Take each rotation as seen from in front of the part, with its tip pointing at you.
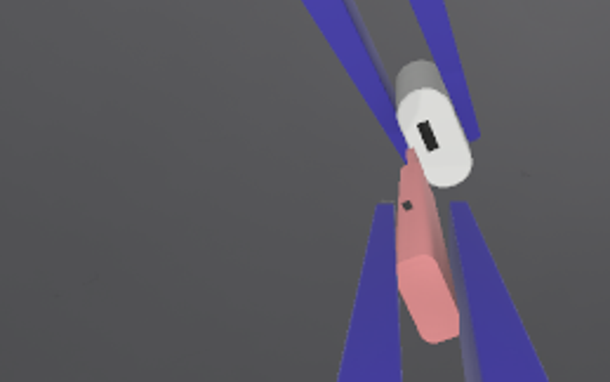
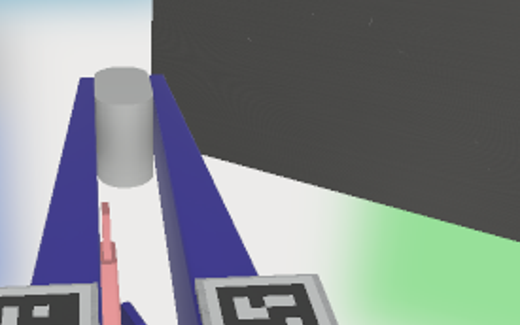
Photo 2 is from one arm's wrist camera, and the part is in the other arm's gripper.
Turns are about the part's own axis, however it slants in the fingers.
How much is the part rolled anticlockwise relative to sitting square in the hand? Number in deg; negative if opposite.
-20.1
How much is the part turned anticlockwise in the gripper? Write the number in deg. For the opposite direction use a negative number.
-20.1
